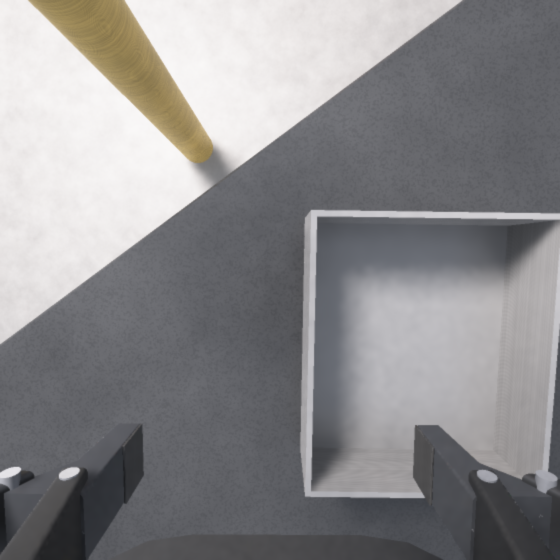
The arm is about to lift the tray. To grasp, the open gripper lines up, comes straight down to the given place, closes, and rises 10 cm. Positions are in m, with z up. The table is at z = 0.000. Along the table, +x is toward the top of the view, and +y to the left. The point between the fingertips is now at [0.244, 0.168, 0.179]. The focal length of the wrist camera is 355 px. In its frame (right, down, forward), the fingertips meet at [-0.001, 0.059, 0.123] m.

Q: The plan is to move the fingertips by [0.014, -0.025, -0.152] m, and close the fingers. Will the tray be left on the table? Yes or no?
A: No
